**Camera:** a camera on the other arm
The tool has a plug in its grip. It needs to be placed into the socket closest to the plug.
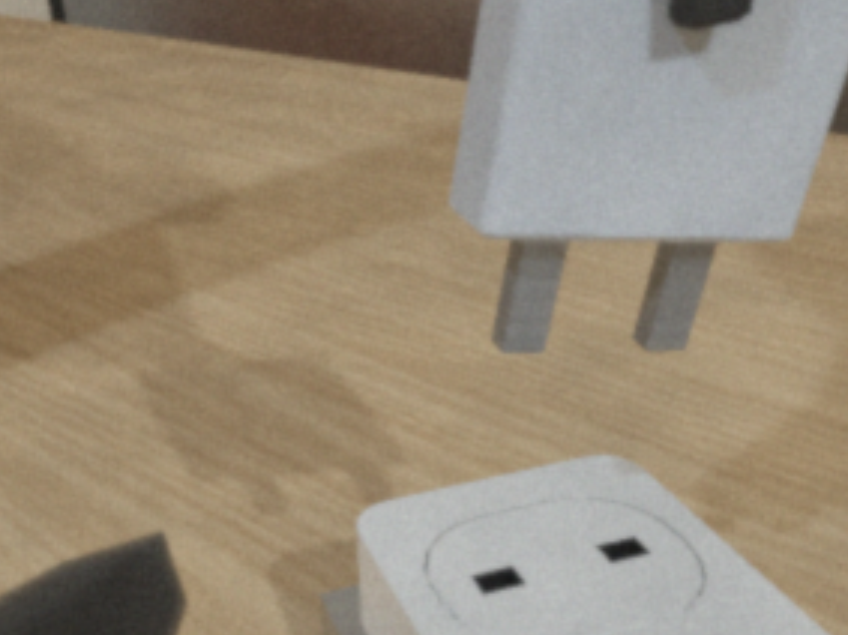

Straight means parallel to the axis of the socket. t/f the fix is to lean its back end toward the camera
true
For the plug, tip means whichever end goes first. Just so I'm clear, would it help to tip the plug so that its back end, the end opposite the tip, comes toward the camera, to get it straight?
Yes
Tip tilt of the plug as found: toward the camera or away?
As found, the tip is tilted 3° toward the camera.
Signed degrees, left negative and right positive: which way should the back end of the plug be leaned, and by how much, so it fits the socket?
-8°
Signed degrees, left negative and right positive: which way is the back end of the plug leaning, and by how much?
+8°
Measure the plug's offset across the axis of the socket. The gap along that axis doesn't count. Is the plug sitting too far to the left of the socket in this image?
No
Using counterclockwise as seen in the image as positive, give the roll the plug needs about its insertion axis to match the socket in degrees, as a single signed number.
3
